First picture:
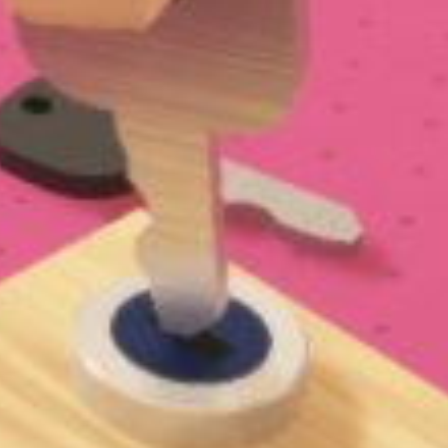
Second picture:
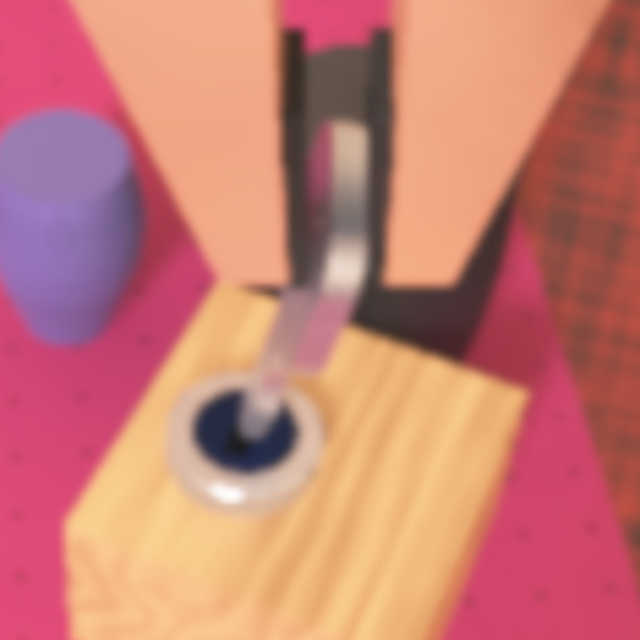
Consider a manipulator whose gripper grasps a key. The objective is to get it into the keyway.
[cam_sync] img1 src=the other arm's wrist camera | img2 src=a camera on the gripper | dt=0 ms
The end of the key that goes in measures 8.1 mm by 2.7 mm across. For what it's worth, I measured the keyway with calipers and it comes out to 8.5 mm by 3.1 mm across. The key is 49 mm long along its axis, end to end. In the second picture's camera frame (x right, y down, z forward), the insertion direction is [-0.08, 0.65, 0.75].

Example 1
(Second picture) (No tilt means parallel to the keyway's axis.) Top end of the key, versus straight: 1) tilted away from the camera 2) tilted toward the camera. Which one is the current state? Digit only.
2
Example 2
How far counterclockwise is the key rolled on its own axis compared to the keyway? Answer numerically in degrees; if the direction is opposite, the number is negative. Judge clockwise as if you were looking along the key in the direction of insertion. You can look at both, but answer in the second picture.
23
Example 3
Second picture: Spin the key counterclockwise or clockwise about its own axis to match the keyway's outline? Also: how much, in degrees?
Clockwise, 23°
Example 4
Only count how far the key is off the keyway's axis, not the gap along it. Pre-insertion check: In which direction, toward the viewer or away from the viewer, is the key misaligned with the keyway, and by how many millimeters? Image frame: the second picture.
Toward the viewer, 0.7 mm
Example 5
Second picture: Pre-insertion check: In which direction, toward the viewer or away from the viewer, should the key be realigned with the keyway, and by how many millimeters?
Away from the viewer, 0.7 mm
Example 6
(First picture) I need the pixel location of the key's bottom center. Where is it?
(181, 322)
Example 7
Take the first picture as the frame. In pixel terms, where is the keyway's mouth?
(190, 334)
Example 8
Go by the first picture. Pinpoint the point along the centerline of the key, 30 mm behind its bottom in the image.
(161, 55)
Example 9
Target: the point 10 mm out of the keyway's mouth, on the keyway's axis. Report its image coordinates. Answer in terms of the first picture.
(197, 239)
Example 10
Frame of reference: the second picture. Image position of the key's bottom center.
(250, 428)
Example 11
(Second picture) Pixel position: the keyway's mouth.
(245, 430)
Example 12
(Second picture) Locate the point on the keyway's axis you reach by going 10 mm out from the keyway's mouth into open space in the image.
(249, 382)
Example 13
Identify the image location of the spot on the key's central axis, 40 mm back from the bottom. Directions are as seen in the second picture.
(329, 231)
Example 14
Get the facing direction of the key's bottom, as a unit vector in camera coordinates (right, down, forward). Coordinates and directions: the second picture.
[-0.25, 0.59, 0.77]
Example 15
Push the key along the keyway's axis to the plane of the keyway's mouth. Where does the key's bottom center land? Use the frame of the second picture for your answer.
(250, 435)
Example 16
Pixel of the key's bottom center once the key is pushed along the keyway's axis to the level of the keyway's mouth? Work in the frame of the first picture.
(180, 335)
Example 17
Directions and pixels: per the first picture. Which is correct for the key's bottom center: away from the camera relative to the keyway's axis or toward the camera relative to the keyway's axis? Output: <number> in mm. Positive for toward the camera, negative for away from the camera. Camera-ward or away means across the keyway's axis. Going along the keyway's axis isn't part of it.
0.4
